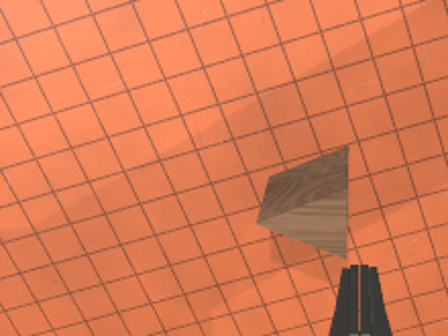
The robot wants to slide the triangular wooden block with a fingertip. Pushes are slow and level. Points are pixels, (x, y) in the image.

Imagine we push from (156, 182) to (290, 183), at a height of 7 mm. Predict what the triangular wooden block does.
It slides along with almost no turn.
